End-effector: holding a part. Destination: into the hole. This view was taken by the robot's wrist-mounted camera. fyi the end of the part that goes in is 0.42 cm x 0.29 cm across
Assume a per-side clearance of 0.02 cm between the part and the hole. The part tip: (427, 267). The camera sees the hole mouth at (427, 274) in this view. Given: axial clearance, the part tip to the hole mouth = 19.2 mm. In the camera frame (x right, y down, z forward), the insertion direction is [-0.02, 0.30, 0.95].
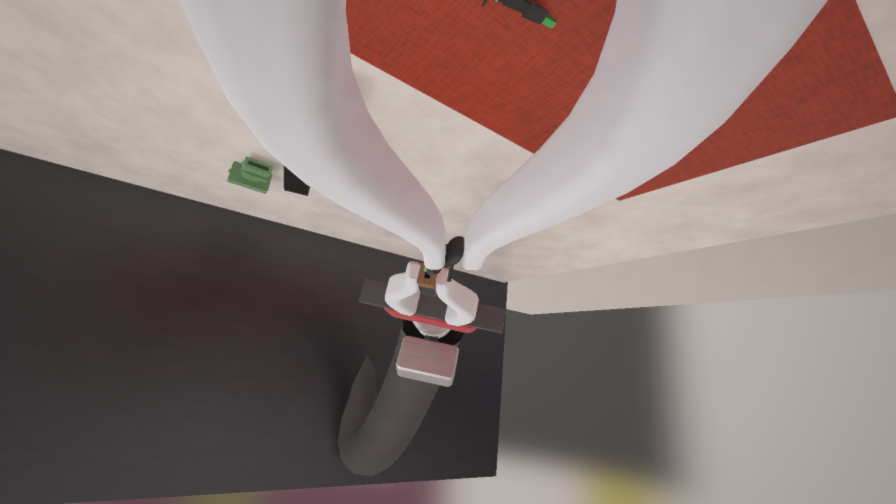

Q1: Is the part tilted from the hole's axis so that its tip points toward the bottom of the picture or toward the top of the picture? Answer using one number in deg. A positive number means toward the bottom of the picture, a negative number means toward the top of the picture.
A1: -5

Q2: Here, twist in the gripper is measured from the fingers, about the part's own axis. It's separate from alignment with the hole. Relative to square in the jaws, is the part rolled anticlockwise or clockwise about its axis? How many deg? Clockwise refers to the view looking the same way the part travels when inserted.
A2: Hard to tell from this view: somewhere between 35 degrees clockwise and 5 degrees clockwise. I'd look again from closer, or from another side.

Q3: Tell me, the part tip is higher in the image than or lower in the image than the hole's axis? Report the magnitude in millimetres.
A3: Lower, 0.9 mm

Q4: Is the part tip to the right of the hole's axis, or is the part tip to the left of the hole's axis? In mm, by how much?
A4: Right, 0.5 mm

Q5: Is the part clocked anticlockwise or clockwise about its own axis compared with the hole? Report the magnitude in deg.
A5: Hard to tell from this view: probably between 20 degrees clockwise and 10 degrees anticlockwise. A closer look or another angle would help.
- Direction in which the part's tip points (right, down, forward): [-0.28, 0.21, 0.94]
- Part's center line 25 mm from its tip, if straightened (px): (425, 253)
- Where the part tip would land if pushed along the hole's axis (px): (428, 276)
